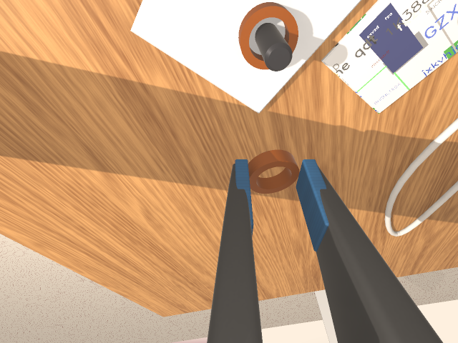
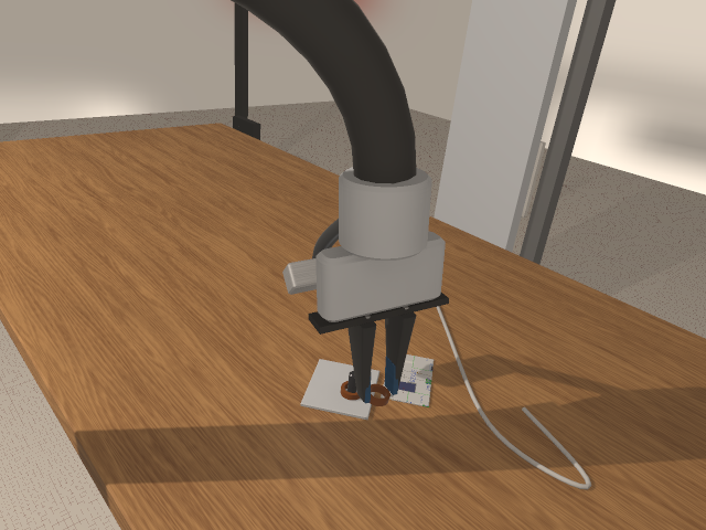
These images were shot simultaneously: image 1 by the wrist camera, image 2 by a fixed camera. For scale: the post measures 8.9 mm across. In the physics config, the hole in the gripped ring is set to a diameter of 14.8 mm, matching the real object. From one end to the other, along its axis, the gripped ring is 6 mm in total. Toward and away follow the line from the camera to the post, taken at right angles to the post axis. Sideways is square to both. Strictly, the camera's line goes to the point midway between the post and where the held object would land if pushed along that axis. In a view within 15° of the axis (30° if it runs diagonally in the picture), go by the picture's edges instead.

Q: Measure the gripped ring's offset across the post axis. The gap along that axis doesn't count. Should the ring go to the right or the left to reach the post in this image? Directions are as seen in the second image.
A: The left

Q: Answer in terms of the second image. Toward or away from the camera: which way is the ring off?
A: Toward the camera

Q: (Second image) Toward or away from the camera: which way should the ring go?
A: Away from the camera

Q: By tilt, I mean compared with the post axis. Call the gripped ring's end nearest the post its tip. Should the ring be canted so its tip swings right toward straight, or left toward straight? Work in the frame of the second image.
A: Right

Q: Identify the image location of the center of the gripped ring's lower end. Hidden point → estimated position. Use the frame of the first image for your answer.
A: (269, 167)

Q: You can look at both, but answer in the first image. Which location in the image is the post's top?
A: (279, 58)

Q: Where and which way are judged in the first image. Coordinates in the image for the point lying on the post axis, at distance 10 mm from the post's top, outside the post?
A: (286, 72)

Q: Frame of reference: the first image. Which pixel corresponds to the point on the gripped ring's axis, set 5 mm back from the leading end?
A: (273, 176)

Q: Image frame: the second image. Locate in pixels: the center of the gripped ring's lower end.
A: (376, 397)

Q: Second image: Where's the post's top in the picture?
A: (353, 373)

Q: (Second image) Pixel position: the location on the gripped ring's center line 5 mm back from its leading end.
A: (378, 393)

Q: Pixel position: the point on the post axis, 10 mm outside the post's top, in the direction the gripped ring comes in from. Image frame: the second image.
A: (354, 364)

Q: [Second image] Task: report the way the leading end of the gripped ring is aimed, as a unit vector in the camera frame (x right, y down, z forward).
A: [-0.22, 0.84, 0.50]

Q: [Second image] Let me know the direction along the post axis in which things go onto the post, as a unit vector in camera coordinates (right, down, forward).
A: [-0.09, 0.88, 0.47]

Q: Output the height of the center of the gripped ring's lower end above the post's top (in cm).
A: 0.51 cm

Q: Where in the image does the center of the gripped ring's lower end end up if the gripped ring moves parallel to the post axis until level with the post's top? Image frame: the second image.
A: (376, 402)

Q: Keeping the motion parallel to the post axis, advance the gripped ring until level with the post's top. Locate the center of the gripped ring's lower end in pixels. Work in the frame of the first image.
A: (267, 159)

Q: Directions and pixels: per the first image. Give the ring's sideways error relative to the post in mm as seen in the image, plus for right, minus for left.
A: -15.7 mm
